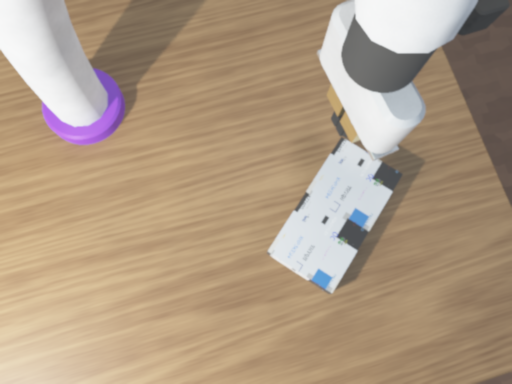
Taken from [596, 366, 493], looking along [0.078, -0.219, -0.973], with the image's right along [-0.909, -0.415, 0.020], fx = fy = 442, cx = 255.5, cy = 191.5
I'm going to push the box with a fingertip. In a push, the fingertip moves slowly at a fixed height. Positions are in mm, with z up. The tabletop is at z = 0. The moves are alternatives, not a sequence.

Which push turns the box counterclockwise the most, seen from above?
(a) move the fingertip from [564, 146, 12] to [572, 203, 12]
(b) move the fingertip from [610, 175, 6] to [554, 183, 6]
(a)

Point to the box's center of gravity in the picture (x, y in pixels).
[334, 213]

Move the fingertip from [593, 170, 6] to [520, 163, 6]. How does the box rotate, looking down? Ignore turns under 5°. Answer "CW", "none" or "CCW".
CW

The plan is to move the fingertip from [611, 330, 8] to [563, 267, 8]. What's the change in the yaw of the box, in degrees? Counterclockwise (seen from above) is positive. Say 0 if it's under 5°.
0

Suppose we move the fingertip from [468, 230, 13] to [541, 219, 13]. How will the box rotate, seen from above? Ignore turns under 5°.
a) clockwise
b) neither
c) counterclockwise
c

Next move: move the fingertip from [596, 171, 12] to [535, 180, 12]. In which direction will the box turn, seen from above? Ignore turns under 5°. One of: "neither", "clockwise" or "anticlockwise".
clockwise

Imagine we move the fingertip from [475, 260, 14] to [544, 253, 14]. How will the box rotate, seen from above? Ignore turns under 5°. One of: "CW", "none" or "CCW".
CW

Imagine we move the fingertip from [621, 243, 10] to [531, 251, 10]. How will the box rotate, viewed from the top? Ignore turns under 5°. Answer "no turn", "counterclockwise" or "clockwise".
counterclockwise

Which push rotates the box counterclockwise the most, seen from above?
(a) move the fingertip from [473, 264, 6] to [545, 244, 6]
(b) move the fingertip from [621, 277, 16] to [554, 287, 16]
(b)

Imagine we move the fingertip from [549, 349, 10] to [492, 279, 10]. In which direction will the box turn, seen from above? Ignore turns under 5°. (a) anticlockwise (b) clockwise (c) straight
a

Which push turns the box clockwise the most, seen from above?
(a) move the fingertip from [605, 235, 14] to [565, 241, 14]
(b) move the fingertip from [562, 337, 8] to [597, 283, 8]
(b)

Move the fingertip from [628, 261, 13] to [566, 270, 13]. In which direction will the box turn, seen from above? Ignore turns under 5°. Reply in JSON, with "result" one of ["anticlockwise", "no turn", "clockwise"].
{"result": "anticlockwise"}
